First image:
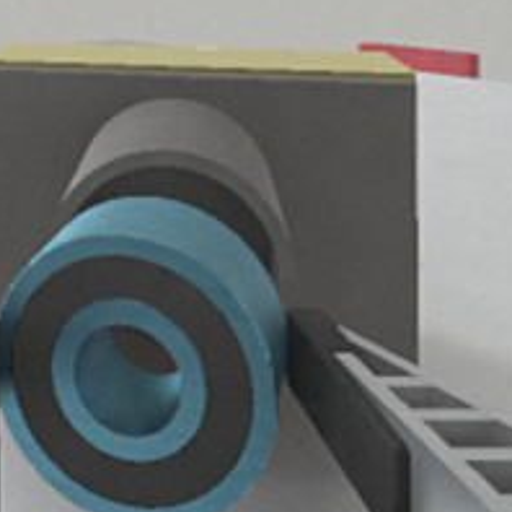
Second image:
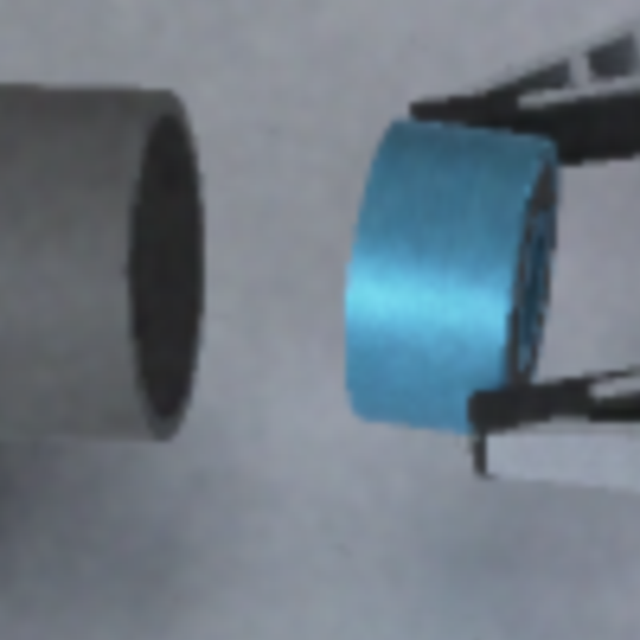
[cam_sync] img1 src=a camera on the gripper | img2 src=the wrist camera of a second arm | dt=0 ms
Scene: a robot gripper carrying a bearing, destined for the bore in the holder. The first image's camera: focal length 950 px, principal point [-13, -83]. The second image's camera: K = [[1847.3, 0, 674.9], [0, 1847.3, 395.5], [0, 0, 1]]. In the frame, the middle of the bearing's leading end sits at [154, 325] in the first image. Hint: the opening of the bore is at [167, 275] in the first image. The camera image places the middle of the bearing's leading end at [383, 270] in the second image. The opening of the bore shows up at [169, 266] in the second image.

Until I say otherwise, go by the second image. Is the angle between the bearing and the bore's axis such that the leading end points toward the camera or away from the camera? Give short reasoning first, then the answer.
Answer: If it were straight, the bearing would be seen about 84° from end-on
It's seen about 78° from end-on
Its rear end leans 84 - 78 = 6° toward the camera, so its leading end points away from the camera
Final answer: away
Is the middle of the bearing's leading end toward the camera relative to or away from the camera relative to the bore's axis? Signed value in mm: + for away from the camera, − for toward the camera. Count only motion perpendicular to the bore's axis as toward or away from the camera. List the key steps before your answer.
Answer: The second image: leading end at [383, 270], bore at [169, 266]
The first image: leading end at [154, 325], bore at [167, 275]
Let g be the gap along the axis, d the offset away from the second image's camera, and s the offset downward in the second image
s ≈ -0.4 mm
In the second image it looks 29.1 mm out along the axis: 0.98 g + 0.21 d = 29.1
In the first image it looks -1.4 mm across the axis (right is positive): 0.68 d - 0.73 s = -1.4
Solving: g = 30.2 mm, d = -2.5 mm
Final answer: -2.5
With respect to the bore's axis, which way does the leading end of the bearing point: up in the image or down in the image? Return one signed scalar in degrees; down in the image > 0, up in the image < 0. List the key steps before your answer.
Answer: Leading end at [383, 270]
20 mm back along its center line: [523, 289]
If it were straight, that would be at [526, 273]
The difference has a component of 15.6 px down in the image
At about 7.11 px/mm, that's 15.6 / 7.11 = 2.2 mm
Its rear end leans asin(2.2 / 20) = 6° that way, so its leading end points up in the image
Final answer: -6
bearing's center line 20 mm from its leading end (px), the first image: [128, 376]
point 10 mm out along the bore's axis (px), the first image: [165, 294]
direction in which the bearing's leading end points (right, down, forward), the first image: [0.36, 0.02, 0.93]
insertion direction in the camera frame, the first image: [0.22, 0.01, 0.98]
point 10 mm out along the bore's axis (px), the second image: [241, 268]
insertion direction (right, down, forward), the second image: [-1.00, -0.02, -0.05]
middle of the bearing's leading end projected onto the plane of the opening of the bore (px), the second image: [165, 264]
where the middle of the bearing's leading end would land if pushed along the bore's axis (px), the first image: [161, 264]
